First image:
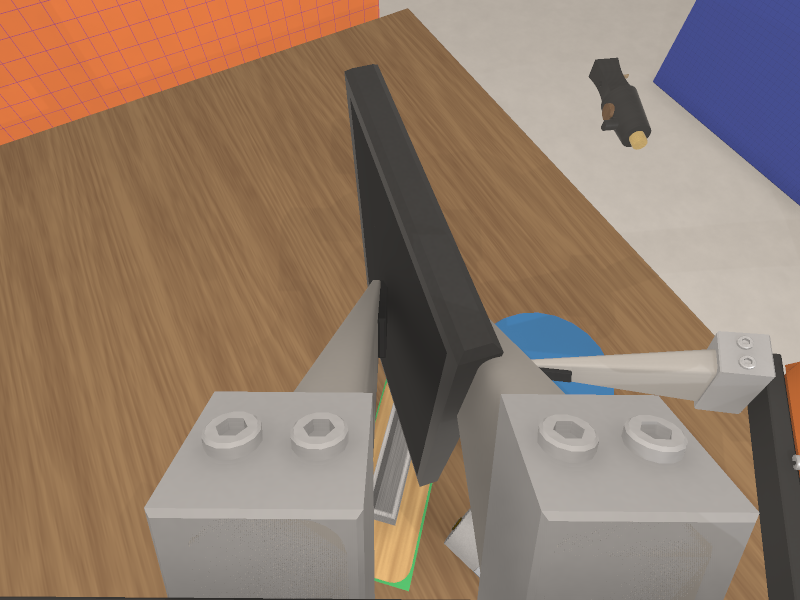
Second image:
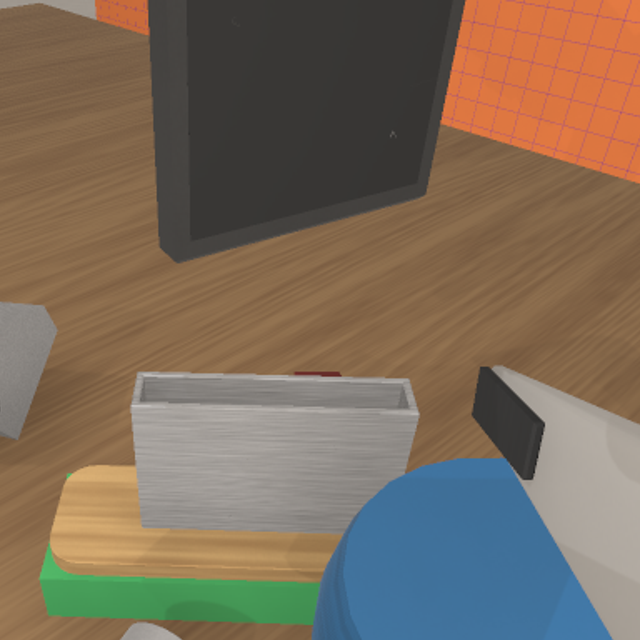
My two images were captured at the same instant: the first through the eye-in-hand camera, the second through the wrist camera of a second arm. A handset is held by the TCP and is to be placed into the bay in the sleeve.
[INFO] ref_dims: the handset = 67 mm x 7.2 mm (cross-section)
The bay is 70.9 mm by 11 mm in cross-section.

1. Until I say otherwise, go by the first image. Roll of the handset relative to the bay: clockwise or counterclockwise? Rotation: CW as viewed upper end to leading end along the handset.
counterclockwise
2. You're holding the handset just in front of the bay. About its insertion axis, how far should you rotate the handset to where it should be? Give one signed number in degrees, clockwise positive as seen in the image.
+32°
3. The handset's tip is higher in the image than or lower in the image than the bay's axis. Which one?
higher
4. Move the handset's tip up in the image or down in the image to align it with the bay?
down
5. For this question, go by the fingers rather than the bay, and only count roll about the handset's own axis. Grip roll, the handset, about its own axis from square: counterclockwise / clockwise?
counterclockwise
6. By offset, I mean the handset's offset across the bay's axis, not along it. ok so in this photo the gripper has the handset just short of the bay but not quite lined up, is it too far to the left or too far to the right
too far to the right
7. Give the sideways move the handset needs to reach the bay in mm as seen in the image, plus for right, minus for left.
-1.1 mm
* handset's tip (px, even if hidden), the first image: (402, 403)
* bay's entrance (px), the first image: (399, 436)
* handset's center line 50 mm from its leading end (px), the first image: (404, 360)
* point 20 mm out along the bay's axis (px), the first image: (399, 427)
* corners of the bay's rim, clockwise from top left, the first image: (406, 369), (426, 374), (391, 513), (369, 507)
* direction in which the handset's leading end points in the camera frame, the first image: [0.00, 0.46, 0.89]
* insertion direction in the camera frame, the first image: [0.00, 0.46, 0.89]
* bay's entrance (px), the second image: (273, 391)
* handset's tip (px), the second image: (300, 225)
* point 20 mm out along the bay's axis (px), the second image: (278, 329)
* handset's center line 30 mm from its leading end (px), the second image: (313, 84)
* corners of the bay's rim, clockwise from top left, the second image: (144, 375), (403, 382), (410, 408), (139, 400)
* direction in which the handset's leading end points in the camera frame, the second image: [-0.01, 0.77, 0.64]
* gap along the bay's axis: 48.2 mm
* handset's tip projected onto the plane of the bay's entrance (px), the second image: (285, 392)
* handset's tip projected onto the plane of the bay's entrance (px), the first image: (401, 430)
